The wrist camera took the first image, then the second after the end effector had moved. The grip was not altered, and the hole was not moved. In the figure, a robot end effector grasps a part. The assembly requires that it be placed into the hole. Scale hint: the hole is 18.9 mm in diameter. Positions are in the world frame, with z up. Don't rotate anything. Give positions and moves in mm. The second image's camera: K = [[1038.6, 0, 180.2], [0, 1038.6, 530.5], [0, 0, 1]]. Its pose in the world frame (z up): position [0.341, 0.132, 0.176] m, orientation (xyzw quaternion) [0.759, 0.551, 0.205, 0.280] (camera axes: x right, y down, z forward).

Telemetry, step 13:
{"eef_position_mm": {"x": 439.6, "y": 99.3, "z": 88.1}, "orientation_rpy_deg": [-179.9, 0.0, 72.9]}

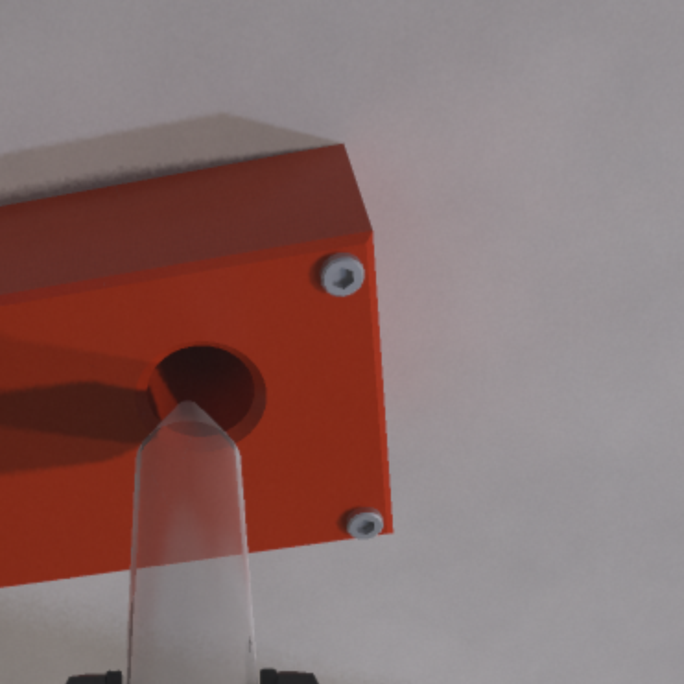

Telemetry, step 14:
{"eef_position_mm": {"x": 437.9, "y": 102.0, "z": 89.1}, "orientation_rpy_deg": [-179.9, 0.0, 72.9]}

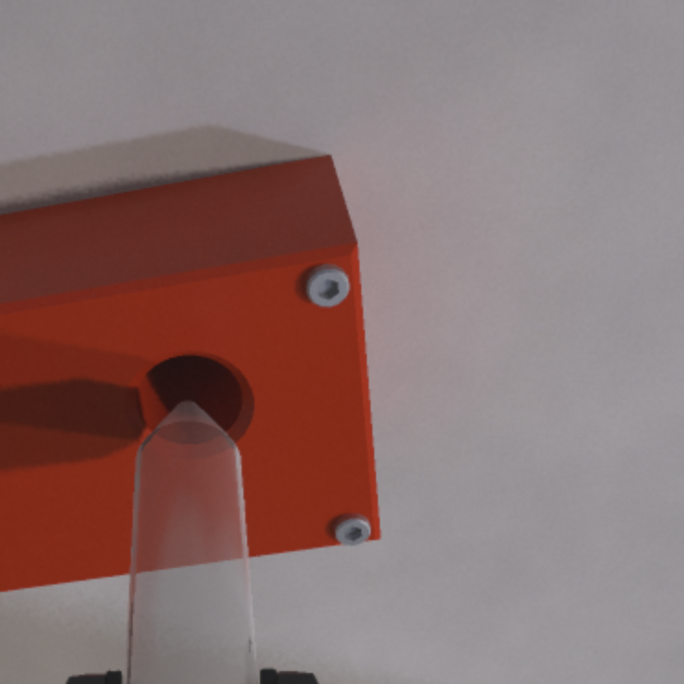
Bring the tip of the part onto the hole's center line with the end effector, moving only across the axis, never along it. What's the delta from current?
{"x": 0.1, "y": 0.3, "z": 0.0}
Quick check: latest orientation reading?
[-179.9, 0.0, 72.9]
